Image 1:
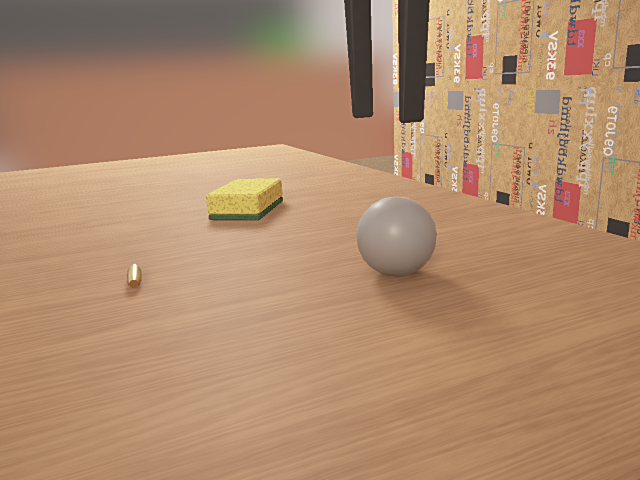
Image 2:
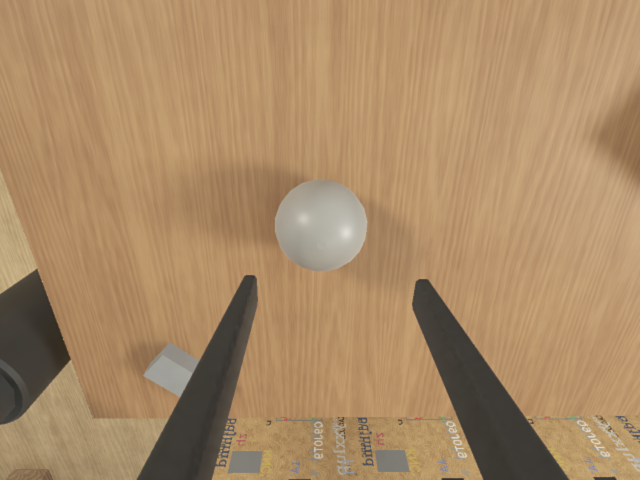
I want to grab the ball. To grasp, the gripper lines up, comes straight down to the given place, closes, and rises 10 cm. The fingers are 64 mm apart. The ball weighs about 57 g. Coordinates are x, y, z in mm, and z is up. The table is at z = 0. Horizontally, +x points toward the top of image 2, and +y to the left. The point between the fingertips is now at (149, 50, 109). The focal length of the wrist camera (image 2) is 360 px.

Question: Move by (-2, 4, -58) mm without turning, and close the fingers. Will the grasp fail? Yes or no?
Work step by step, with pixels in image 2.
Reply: Open fingertips: (266, 237) and (380, 240)
Their height above the table: 52 mm
Way in: clear.
The fingers overlap it by 5 mm from their tips.
They meet a corner or a slope.
That's too steep for friction to hold.
Answer: Yes
